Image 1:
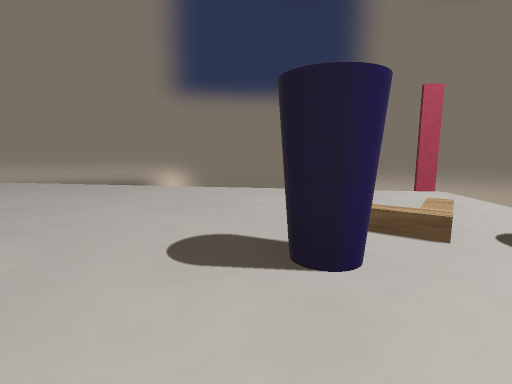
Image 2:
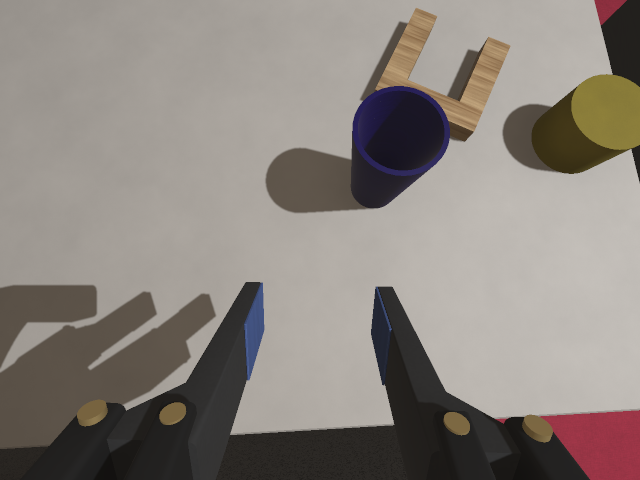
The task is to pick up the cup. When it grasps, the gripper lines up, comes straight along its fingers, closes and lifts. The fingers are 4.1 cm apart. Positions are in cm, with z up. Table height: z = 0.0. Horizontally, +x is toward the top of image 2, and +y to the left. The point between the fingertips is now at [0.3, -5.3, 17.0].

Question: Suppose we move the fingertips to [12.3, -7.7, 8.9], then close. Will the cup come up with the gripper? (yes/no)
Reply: yes

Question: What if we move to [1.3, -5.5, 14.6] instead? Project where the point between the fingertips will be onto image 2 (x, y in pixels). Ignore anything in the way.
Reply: [323, 283]

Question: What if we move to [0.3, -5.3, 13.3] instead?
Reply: [318, 306]

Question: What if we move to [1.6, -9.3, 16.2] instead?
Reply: [418, 274]

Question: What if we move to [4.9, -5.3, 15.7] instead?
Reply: [318, 200]
